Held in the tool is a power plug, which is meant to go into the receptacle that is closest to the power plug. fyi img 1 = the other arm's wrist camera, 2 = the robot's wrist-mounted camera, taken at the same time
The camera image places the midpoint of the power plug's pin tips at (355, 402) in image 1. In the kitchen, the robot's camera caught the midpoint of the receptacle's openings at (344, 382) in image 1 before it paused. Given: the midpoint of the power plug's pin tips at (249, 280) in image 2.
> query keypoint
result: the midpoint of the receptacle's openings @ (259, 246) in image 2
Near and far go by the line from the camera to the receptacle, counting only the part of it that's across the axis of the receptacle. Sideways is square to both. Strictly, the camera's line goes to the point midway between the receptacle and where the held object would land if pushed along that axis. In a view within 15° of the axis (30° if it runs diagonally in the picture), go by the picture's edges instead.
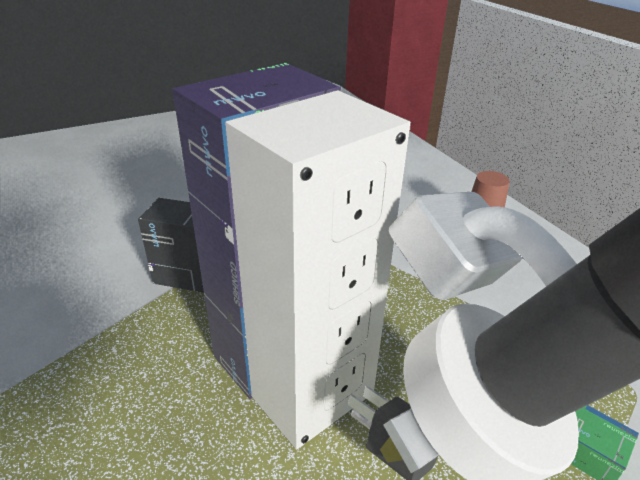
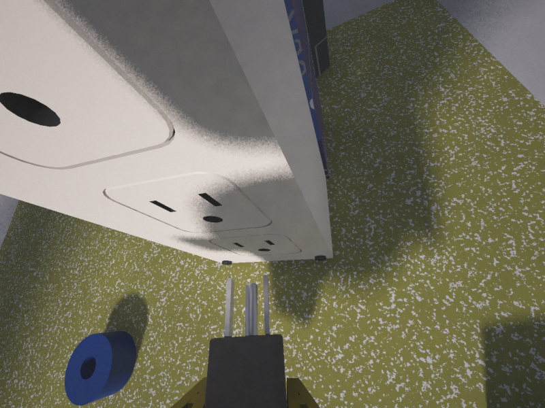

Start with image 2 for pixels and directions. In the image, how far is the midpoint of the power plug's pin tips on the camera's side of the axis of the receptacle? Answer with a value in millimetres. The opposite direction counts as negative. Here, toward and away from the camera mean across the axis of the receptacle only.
-2.8
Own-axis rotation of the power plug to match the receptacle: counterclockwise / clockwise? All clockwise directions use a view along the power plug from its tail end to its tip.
Counterclockwise
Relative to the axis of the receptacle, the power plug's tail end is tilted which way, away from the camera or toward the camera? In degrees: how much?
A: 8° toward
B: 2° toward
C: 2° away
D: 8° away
A
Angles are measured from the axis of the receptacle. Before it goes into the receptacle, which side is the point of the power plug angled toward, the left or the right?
It's angled toward the left.
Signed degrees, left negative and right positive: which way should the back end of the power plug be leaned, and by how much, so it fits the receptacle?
-3°
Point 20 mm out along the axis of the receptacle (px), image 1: (370, 406)
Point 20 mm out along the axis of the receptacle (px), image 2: (256, 301)
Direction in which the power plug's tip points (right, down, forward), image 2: [-0.05, -0.86, 0.51]
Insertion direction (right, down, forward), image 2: [0.01, -0.92, 0.40]
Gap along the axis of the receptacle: 12.7 mm
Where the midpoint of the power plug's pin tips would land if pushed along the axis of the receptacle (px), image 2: (251, 248)
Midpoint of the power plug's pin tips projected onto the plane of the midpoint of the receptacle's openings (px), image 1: (339, 387)
